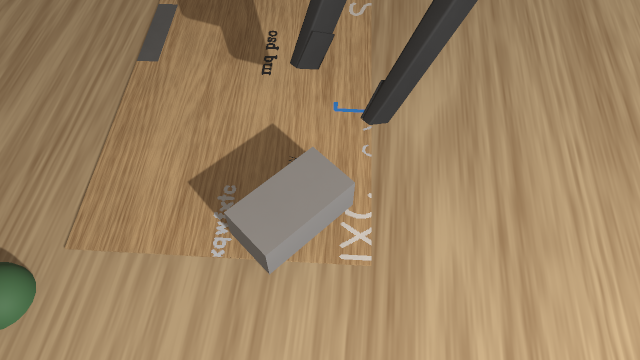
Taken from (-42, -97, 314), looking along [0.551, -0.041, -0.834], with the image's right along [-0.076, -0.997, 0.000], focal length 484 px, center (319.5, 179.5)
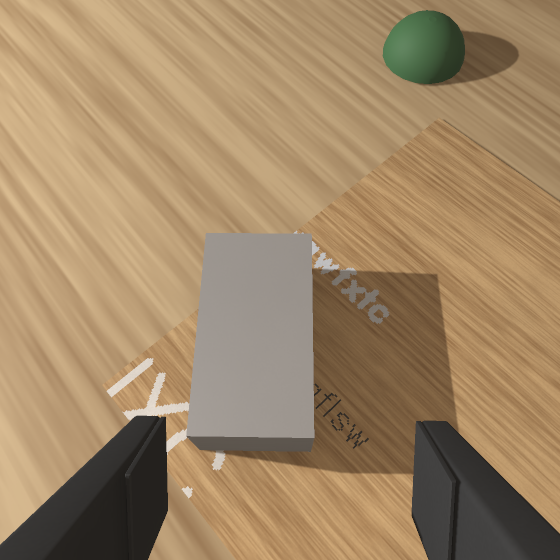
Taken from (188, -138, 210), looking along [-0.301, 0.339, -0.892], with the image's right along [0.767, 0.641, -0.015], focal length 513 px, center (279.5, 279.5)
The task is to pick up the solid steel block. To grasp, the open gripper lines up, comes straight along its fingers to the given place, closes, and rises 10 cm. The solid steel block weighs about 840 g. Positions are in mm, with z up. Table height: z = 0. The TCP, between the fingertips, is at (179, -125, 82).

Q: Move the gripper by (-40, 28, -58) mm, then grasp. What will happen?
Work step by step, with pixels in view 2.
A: Open fingertips: (178, 351) and (331, 354)
Their height above the table: 24 mm
Way in: clear.
The fingers overlap it by 15 mm from their tips.
Width at the pads: 43 mm
Once gripped, the pads press on it head-on.
Weight: about 840 g
Center of mass: (257, 339)
The pads can hold that.
Answer: It's held firmly, and lifts cleanly.

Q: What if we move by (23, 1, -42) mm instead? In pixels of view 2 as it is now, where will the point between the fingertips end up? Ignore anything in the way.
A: (350, 535)
